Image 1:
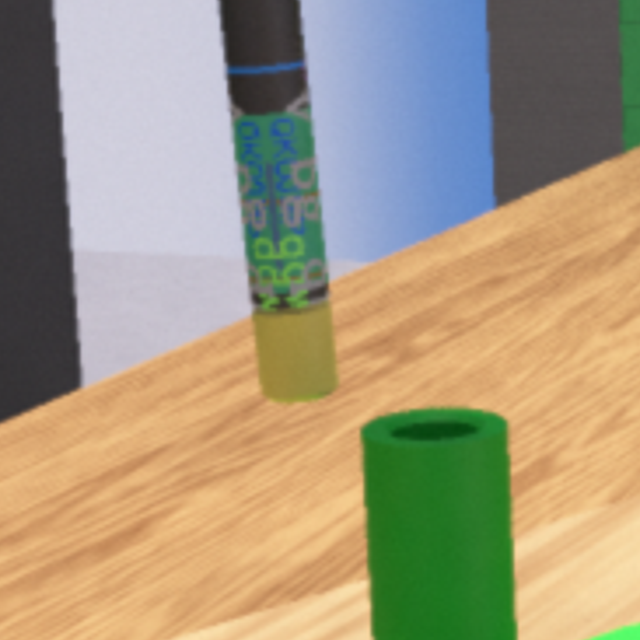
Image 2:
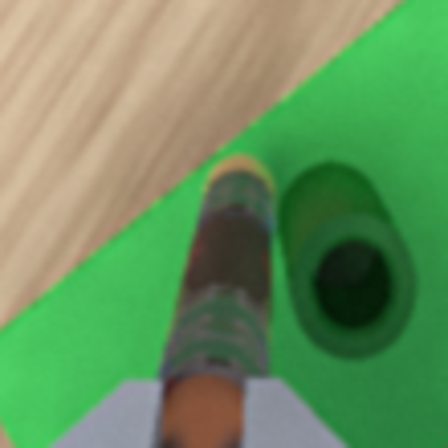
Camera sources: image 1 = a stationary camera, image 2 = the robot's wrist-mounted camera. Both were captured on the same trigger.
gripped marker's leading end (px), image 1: [300, 394]
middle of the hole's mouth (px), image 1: [434, 426]
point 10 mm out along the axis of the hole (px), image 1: [431, 356]
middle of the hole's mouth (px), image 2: [353, 286]
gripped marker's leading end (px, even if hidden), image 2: [239, 194]
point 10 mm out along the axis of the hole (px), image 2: [359, 301]
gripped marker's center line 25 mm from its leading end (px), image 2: [235, 225]
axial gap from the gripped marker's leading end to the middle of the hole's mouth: 2.3 mm
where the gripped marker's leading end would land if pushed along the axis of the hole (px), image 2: [239, 191]
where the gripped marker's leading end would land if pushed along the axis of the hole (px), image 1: [301, 409]
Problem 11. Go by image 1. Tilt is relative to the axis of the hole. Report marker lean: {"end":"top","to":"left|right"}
{"end":"top","to":"left"}
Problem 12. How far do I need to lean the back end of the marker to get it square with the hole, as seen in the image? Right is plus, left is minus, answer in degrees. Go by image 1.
3°
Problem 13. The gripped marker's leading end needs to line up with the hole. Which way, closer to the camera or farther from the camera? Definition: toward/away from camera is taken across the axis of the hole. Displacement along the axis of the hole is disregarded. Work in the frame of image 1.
closer
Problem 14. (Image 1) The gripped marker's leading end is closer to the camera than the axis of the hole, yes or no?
no
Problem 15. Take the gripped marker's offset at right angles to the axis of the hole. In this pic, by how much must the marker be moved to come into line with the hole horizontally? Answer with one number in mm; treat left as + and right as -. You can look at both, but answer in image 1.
-18.8 mm
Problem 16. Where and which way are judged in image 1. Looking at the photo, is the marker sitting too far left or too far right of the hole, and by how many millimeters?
Too far left, 18.8 mm
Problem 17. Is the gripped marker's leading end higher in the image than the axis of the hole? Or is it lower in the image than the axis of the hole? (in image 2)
higher
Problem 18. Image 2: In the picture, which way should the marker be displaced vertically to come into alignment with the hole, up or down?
Down
